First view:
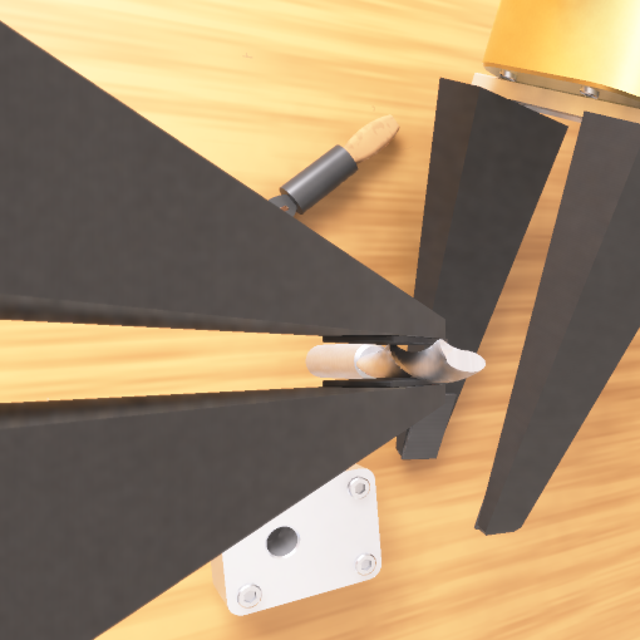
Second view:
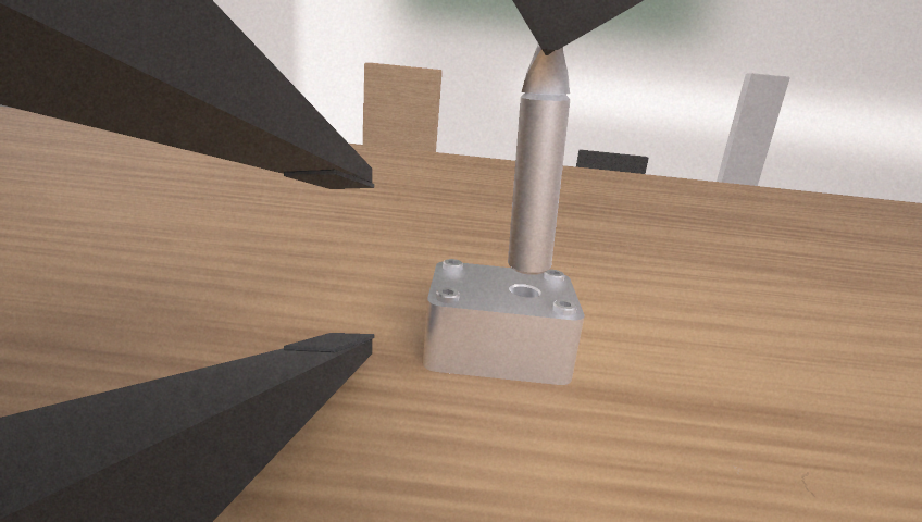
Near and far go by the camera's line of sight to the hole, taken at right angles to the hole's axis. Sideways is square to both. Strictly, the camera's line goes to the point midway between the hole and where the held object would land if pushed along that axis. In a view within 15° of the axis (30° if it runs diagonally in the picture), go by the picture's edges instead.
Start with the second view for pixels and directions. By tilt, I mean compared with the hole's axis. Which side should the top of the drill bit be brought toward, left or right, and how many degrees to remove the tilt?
Right, 3°
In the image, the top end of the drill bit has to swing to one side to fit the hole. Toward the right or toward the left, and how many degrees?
Toward the right, 3°
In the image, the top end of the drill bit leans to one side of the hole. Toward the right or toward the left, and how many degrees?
Toward the left, 3°
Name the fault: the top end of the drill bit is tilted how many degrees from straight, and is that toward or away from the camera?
3 degrees toward the camera
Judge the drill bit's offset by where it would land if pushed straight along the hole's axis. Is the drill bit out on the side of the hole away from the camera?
No
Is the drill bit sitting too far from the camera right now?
No
